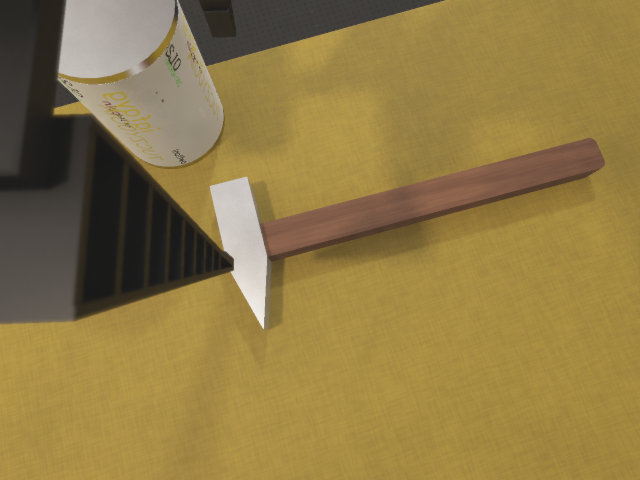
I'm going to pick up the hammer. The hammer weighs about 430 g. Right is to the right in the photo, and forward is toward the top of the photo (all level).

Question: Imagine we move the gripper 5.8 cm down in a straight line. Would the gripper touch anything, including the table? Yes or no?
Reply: No
